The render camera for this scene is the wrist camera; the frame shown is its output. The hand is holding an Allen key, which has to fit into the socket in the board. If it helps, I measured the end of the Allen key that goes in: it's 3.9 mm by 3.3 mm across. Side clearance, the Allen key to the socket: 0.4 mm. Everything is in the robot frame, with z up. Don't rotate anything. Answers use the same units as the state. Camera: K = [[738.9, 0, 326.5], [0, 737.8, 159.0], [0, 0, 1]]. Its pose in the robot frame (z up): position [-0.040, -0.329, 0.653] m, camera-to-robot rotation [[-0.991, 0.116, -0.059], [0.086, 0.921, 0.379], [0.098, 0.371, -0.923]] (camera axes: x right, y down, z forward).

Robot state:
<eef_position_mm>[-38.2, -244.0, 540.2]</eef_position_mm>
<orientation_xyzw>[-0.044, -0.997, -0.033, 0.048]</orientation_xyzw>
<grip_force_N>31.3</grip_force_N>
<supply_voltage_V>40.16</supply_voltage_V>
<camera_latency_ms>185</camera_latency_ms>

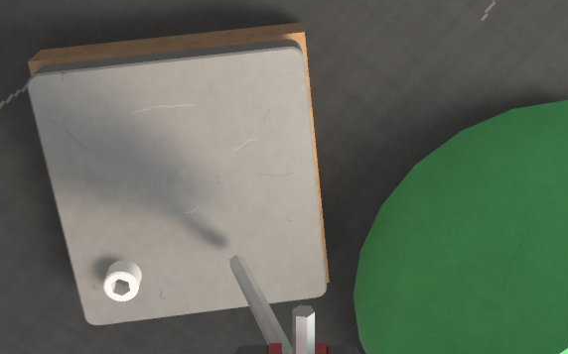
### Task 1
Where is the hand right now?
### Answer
[-38.2, -244.0, 540.2]
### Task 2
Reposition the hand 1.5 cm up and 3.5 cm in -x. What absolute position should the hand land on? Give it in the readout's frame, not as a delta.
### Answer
[-73.2, -244.0, 555.2]
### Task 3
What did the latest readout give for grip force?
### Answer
31.3 N
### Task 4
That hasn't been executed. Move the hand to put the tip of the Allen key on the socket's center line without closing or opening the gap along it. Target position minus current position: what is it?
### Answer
[27.4, 3.4, 0.0]
